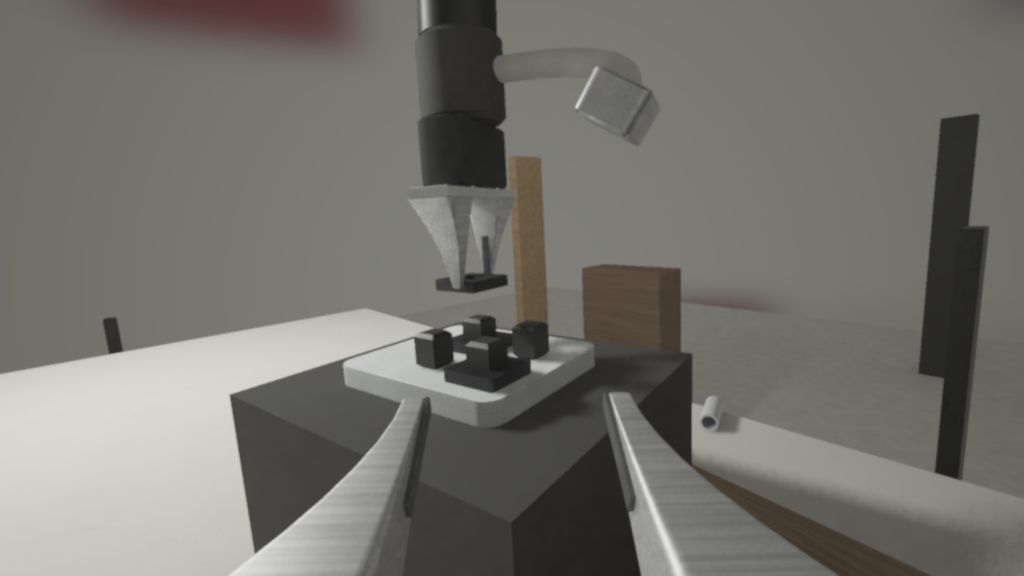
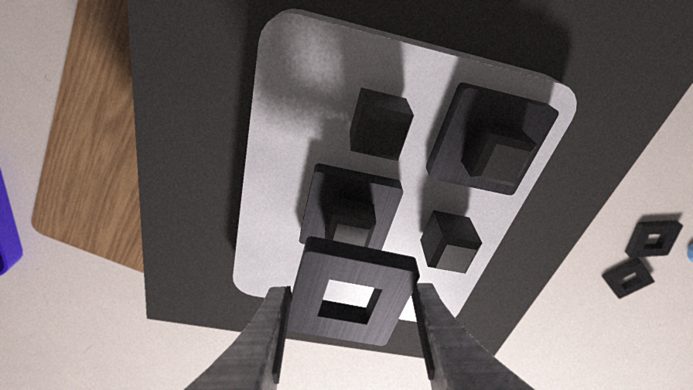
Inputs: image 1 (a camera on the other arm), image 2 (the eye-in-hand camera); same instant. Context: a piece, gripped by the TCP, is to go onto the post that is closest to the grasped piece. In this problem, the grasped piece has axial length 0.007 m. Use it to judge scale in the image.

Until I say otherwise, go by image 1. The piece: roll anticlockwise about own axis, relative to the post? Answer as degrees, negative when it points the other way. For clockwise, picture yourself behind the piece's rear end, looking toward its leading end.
-1
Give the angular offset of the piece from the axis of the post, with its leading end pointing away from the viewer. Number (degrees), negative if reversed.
0
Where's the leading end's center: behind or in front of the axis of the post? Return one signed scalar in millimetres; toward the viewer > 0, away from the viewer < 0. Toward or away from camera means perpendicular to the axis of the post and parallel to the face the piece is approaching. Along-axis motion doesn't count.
-2.1
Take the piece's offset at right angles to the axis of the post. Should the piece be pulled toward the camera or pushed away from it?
pulled
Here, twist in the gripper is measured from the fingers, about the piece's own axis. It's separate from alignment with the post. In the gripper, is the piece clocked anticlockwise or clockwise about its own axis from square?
Clockwise
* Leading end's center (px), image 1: (472, 287)
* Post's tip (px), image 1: (478, 316)
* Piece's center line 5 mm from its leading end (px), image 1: (471, 279)
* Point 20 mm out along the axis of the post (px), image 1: (476, 285)
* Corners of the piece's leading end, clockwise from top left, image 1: (435, 290), (471, 282), (509, 285), (473, 294)
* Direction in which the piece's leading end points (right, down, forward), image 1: [0.05, 0.99, 0.16]
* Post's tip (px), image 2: (349, 239)
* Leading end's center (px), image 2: (348, 285)
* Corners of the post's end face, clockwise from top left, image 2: (337, 223), (369, 229), (361, 254), (330, 248)
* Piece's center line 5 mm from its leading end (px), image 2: (348, 298)
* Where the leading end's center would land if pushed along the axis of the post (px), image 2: (347, 247)
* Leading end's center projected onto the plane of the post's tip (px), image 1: (474, 316)
